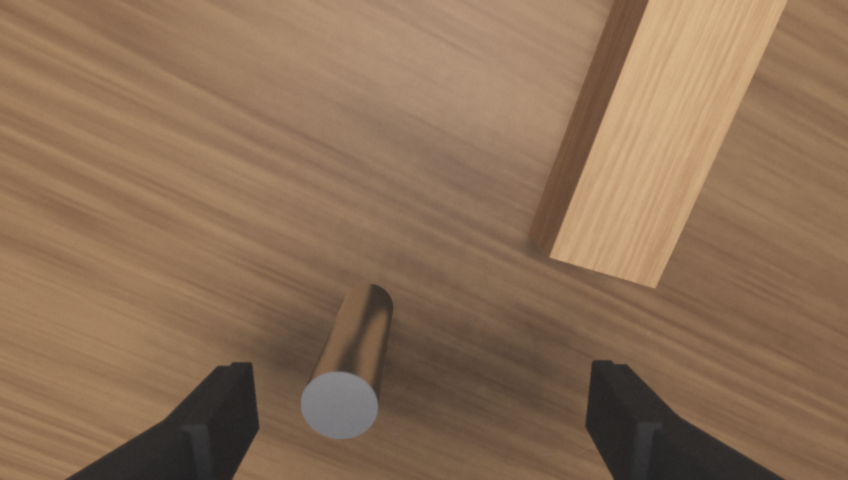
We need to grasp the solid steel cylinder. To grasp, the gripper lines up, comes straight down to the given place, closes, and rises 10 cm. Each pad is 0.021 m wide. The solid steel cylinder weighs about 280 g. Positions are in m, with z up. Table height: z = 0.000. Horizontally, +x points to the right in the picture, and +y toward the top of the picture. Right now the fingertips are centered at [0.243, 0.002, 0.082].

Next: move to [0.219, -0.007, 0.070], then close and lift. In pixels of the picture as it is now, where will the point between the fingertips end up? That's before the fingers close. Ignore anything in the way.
[350, 398]

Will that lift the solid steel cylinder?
Yes
